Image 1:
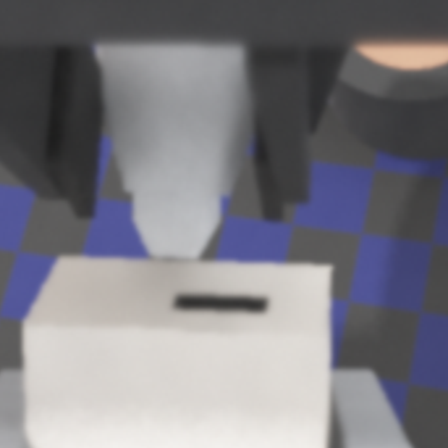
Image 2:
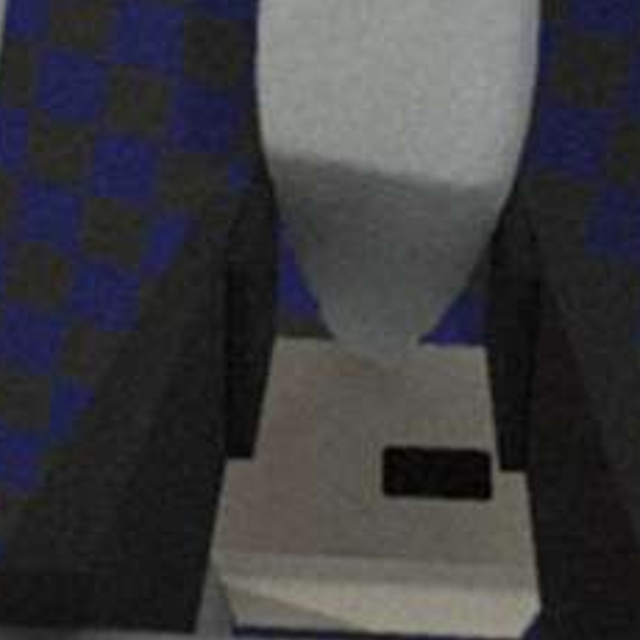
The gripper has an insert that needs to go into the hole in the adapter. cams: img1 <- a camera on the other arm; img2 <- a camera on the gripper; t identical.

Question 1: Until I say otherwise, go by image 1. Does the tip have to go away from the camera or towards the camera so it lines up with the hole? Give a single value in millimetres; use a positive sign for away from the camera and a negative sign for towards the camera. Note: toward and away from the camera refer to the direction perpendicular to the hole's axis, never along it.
-9.0

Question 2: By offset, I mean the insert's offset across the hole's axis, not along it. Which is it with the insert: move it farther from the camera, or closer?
Move it closer to the camera, 9.0 mm.

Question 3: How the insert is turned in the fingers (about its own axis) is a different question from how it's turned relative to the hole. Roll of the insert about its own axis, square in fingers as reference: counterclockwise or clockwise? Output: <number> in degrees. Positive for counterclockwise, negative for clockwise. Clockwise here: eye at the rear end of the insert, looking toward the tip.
-22

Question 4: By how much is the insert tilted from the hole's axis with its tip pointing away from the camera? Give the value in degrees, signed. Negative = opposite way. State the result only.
-21

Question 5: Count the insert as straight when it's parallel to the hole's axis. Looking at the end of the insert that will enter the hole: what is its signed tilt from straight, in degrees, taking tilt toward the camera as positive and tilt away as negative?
21°

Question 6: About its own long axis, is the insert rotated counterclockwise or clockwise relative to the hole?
clockwise

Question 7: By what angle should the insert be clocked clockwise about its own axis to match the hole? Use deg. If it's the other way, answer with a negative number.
-22
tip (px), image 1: (173,257)
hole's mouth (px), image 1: (220,303)
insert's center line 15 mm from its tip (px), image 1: (182,91)
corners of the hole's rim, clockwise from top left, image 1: (177,293), (268,297), (265,312), (172,309)
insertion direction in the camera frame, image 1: [0.01, 0.97, 0.22]
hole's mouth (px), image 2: (437,472)
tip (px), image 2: (371,351)
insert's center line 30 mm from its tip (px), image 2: (396,28)
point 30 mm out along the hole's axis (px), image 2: (474,315)
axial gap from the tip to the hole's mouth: 0.7 mm
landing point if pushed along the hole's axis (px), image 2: (371,354)
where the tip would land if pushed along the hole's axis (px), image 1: (173,264)

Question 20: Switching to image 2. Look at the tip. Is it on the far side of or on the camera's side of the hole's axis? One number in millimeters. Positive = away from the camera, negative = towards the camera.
7.8
